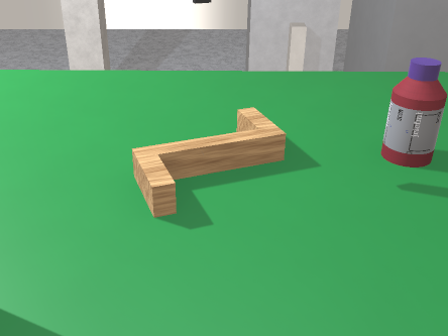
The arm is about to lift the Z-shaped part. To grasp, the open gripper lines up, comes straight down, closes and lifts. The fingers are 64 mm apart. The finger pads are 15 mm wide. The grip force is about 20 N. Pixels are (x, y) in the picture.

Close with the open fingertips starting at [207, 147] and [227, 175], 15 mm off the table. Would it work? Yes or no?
Yes
